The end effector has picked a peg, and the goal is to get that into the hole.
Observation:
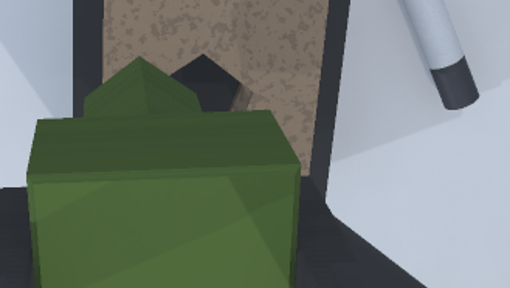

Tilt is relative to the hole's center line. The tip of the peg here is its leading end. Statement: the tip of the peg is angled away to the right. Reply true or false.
false
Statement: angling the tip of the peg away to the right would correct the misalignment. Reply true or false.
true
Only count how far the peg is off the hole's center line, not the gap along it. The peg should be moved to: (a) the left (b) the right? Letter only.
b
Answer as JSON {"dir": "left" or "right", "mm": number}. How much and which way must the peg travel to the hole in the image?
{"dir": "right", "mm": 14}
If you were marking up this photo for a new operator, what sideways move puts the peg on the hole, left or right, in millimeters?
Right, 14 mm
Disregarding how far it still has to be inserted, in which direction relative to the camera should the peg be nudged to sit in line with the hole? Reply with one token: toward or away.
away
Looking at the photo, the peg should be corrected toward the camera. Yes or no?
No
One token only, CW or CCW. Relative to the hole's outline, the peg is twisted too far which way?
CCW
